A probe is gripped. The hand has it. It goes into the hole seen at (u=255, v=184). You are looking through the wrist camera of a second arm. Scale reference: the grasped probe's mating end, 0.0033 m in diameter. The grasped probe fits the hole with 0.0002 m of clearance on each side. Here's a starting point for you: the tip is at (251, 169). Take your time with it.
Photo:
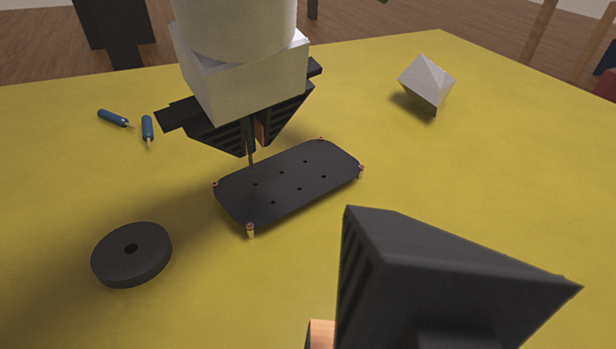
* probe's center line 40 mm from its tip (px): (246, 125)
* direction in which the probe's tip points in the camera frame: [-0.02, 0.79, 0.61]
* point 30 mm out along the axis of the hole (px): (252, 154)
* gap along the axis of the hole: 8.6 mm
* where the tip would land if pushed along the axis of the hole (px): (252, 177)
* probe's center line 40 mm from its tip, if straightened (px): (246, 126)
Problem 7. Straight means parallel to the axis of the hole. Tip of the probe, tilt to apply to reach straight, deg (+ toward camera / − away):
-2°
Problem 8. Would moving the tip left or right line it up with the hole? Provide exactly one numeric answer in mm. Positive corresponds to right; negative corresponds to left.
1.9
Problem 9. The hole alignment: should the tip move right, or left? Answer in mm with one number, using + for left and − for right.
-1.9
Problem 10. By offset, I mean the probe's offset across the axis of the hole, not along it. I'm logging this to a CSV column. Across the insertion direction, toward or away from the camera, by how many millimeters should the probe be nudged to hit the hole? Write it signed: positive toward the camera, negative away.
9.0
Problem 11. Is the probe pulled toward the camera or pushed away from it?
pushed
